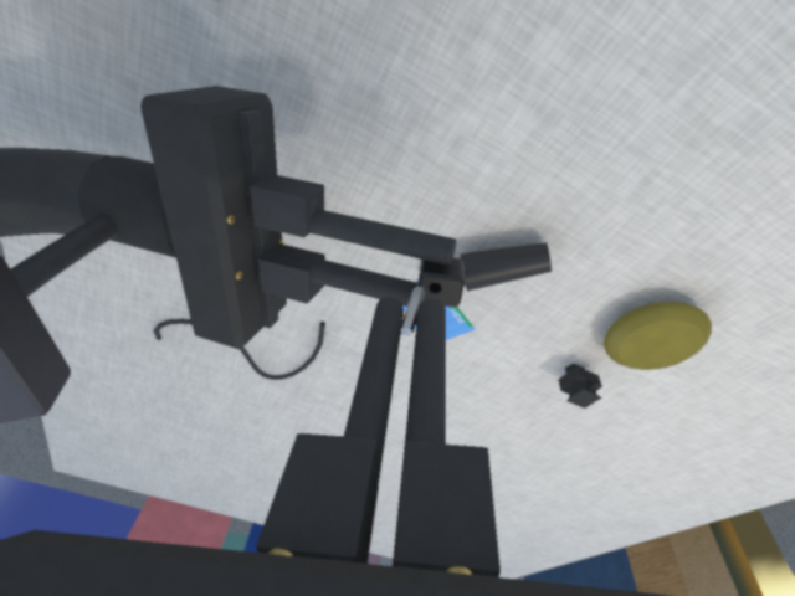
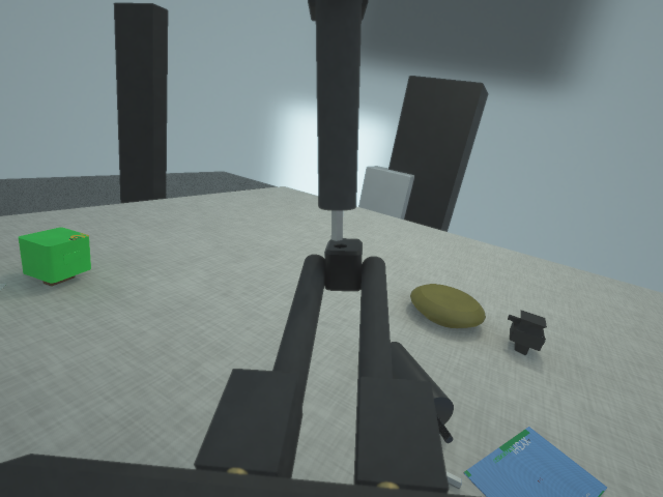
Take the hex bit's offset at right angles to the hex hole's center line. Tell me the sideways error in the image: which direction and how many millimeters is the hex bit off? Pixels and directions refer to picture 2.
Left, 1.7 mm
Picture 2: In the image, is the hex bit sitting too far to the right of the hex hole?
No
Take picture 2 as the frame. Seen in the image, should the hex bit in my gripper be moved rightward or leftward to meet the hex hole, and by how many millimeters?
Rightward, 1.7 mm
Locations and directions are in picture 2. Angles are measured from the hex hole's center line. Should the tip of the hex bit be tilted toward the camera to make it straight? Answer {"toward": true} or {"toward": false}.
{"toward": true}
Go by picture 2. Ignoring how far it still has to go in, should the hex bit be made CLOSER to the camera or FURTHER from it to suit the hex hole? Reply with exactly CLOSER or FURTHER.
FURTHER
